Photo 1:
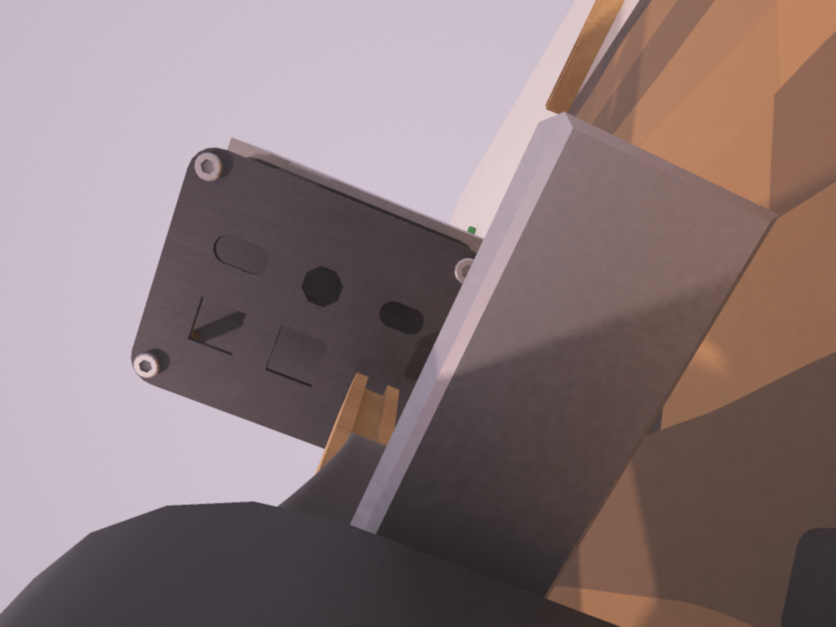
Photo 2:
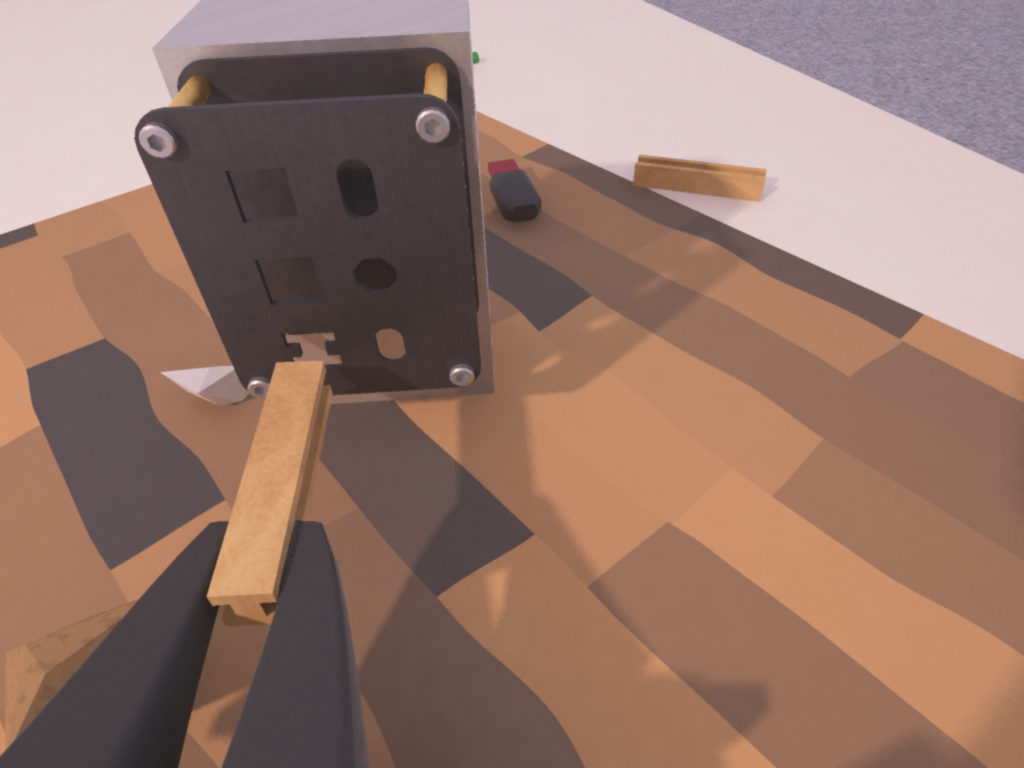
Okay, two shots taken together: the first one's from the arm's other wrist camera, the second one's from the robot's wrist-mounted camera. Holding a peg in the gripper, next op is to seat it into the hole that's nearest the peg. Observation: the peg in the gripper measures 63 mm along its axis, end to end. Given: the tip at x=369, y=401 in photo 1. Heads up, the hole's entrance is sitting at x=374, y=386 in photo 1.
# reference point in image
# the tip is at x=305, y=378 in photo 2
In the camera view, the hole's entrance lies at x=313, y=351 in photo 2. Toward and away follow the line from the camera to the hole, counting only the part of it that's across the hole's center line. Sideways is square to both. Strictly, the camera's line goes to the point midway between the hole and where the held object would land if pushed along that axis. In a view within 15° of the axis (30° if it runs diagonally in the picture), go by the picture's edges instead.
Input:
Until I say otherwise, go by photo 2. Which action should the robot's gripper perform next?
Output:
It's lined up and straight, so guide it straight in.
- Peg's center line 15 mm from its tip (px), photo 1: x=362, y=424
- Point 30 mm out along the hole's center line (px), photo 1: x=362, y=432
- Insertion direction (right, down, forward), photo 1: [0.01, -0.20, 0.98]
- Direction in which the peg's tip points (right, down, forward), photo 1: [0.01, -0.20, 0.98]
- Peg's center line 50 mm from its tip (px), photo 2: x=263, y=551
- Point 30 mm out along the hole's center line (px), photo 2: x=292, y=435
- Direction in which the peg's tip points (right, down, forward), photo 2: [-0.06, -0.69, 0.72]
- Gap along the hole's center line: 10.8 mm
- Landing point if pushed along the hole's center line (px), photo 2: x=311, y=350
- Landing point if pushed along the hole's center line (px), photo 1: x=372, y=386
